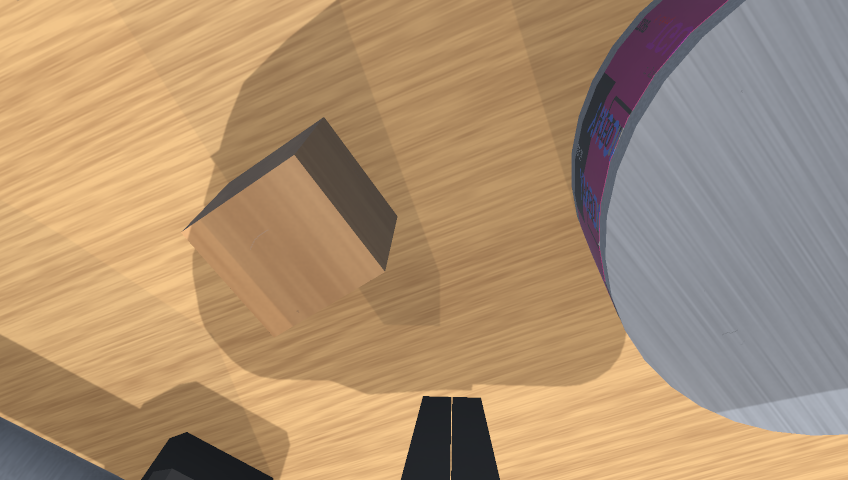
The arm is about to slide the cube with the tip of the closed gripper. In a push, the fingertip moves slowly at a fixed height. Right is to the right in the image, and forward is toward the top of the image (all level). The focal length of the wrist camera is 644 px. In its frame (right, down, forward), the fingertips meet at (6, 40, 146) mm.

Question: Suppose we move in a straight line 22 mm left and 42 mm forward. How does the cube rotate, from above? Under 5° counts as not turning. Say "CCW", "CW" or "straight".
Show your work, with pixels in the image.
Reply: The push goes from (451, 417) to (347, 249).
In the image, it goes mostly up.
The center of mass is at (299, 223).
The push's line passes right of the center of mass.
Pushing up, right of the center of mass, turns it counterclockwise.
Answer: CCW
